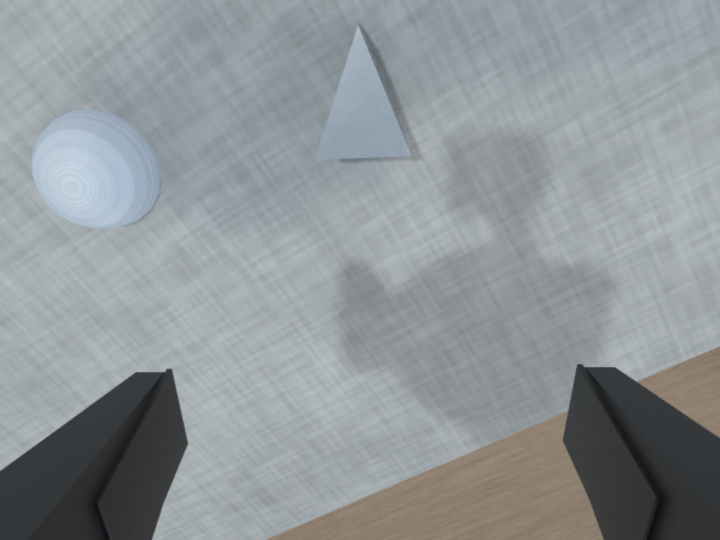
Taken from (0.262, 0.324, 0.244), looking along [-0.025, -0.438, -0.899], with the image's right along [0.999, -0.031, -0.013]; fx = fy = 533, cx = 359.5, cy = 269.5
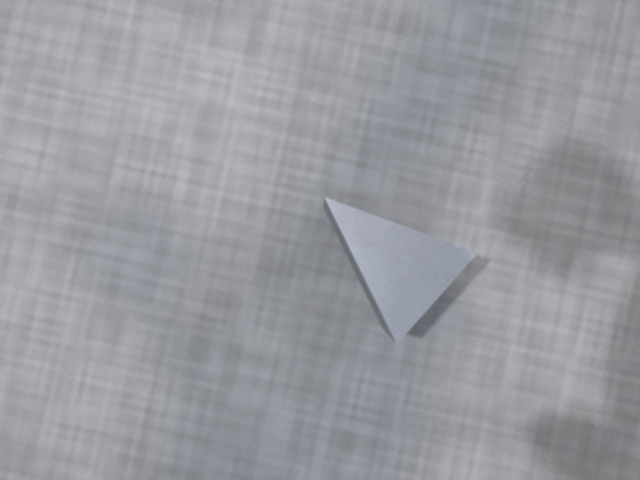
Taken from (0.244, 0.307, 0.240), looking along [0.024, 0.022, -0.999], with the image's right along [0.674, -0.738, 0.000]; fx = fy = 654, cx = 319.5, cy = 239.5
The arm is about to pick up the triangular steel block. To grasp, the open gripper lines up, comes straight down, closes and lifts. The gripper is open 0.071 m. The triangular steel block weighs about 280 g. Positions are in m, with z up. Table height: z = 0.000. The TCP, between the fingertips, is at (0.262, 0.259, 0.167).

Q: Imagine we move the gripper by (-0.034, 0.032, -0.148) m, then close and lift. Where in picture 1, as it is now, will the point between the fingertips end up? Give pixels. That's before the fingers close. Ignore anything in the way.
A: (285, 101)

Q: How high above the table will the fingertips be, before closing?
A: 0.019 m

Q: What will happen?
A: A finger hits the triangular steel block on the way in.

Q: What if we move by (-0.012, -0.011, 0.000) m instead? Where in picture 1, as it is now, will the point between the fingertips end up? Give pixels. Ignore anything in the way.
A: (313, 451)
